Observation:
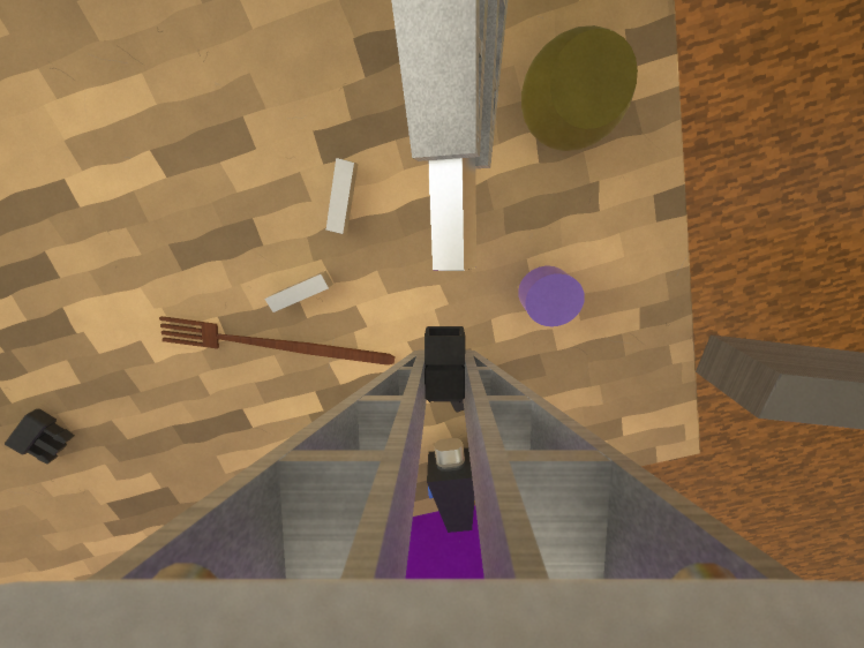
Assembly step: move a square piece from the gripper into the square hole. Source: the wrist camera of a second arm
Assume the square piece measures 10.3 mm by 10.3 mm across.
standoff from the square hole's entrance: 22.3 mm

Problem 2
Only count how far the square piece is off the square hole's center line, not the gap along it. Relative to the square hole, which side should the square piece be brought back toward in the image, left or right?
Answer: Left

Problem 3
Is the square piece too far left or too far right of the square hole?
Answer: right
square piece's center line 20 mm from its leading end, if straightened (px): (455, 202)
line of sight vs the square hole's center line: 74.9°

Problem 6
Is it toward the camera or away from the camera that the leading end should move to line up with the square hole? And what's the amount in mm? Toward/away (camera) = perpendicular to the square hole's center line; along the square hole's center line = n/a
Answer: 8.5 mm away

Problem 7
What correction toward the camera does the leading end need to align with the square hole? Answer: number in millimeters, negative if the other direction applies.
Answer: -8.5
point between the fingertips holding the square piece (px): (454, 163)

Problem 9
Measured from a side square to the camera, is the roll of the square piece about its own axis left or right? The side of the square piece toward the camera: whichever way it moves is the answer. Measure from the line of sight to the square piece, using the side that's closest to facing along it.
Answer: left

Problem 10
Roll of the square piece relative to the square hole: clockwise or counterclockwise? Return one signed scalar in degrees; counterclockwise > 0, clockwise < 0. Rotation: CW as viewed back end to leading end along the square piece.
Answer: -26.1

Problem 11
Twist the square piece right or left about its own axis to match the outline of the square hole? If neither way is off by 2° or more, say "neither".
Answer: right
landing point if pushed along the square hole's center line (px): (454, 338)

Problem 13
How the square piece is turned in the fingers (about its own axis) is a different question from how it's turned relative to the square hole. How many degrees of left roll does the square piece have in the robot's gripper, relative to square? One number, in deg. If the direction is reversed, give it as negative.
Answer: +8.1
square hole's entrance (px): (444, 331)
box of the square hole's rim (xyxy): [428, 327, 460, 335]

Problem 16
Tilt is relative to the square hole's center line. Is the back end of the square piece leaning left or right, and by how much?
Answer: Left, 1.8°

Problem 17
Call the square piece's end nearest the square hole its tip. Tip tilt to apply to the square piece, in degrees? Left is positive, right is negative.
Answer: +1.8°
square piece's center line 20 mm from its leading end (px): (453, 202)
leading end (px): (455, 269)
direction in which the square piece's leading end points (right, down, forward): [0.03, 0.98, 0.21]
